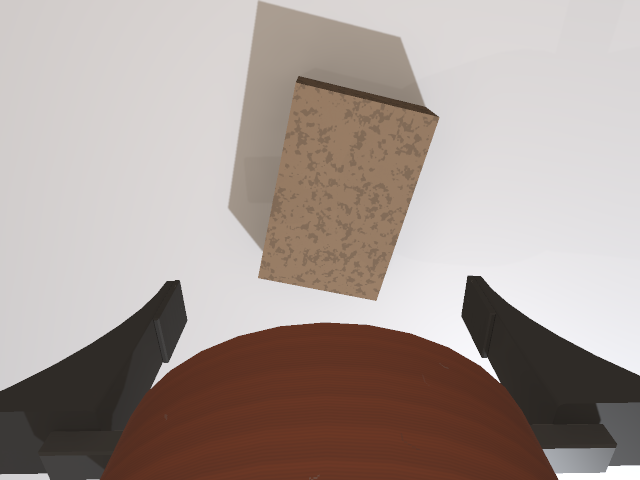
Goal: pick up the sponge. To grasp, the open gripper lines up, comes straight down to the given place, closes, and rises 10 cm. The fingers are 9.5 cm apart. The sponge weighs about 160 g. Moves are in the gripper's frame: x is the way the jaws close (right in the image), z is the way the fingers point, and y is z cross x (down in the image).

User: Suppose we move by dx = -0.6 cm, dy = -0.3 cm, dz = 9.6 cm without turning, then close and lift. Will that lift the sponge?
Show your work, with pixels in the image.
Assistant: Open fingertips: (223, 194) and (400, 190)
Their height above the table: 1.4 cm
Way in: a finger hits the sponge at (407, 209).
Answer: No.

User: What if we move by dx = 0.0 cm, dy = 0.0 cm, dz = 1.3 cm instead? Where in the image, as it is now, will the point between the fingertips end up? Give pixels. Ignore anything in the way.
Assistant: (323, 278)

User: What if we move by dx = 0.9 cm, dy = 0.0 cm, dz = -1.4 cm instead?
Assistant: (351, 322)

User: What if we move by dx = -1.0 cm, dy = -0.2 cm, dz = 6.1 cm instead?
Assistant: (301, 222)

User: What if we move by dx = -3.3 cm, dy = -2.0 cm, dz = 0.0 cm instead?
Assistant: (219, 248)

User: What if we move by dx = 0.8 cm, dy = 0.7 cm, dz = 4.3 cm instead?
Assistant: (340, 256)

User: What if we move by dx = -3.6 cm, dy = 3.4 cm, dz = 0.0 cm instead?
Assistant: (228, 374)

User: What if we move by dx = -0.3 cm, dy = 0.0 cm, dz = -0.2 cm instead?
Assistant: (313, 301)

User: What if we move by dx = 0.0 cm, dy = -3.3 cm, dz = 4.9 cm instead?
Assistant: (321, 163)
